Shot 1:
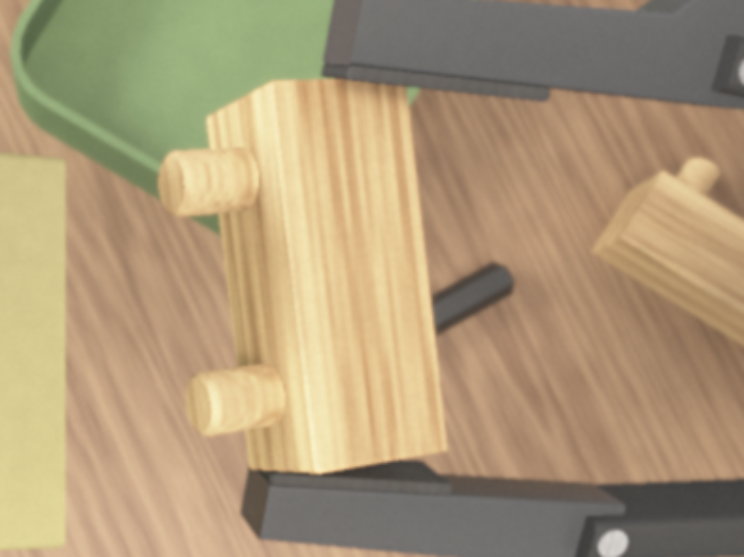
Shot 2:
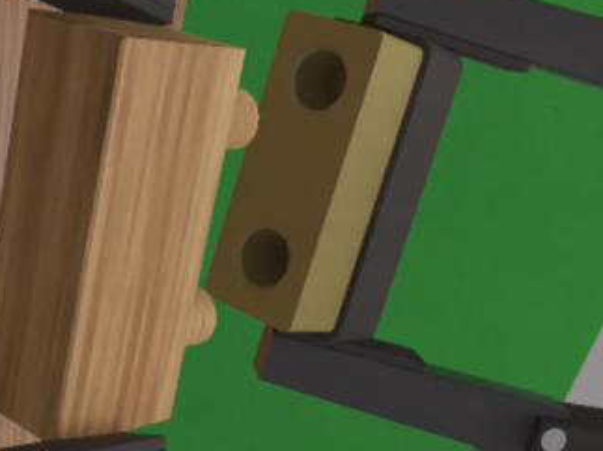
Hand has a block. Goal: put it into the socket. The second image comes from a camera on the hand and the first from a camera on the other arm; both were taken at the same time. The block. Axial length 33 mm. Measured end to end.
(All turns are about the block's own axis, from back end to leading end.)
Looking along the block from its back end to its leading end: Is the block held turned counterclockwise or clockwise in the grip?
Clockwise

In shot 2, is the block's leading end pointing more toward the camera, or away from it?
Away
